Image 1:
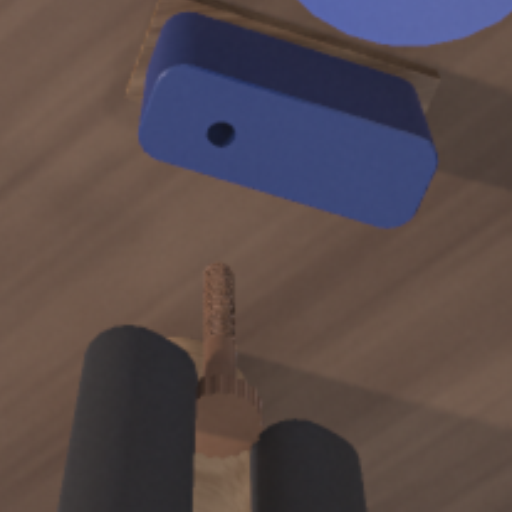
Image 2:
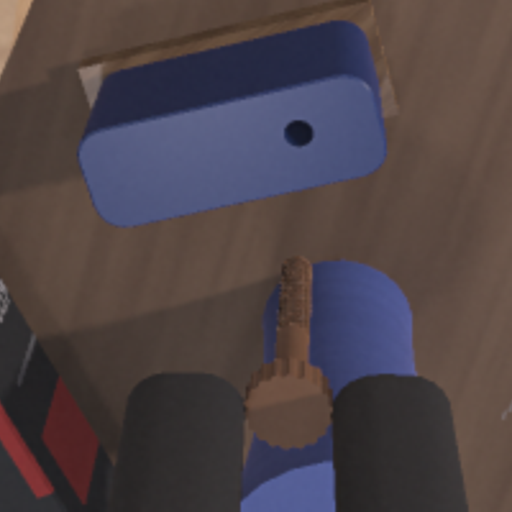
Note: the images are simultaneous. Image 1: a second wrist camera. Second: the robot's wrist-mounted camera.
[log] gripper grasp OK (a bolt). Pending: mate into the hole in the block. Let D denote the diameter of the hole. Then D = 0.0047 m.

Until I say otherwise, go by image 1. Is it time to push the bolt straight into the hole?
Yes. It's lined up and straight, so push it straight in.
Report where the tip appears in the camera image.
(218, 273)
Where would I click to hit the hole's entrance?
(221, 134)
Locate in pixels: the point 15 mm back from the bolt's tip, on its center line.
(219, 353)
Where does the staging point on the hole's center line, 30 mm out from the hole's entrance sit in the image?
(221, 243)
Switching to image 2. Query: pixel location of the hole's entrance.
(298, 133)
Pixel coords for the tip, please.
(297, 268)
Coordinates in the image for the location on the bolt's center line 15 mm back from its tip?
(292, 344)
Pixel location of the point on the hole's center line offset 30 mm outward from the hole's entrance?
(297, 245)
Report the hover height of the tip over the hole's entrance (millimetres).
36
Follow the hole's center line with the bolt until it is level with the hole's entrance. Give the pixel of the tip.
(298, 130)
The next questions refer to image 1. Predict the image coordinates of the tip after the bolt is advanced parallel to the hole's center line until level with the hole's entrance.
(219, 137)
